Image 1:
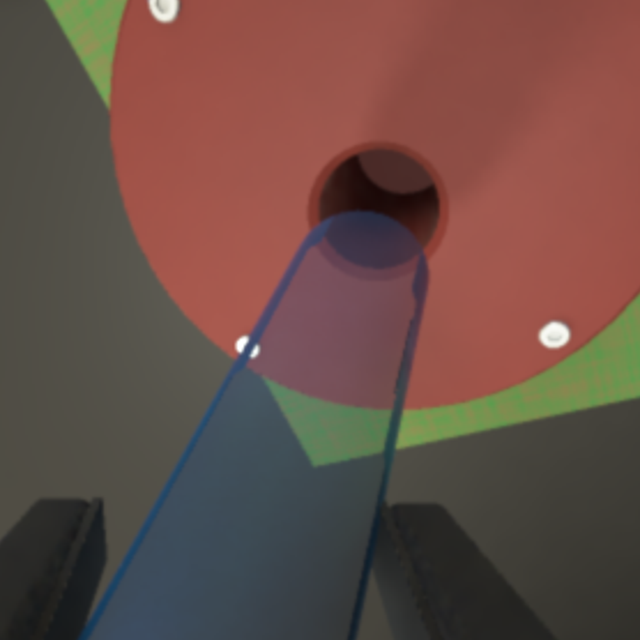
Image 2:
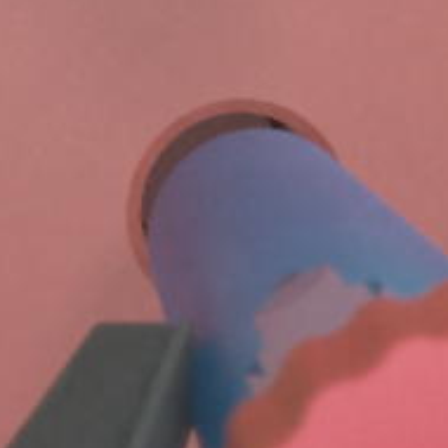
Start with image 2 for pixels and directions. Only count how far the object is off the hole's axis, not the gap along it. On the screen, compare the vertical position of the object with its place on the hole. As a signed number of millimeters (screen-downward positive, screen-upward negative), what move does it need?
+1.1 mm

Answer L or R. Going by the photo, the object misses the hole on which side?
L

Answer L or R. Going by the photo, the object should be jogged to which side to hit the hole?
R
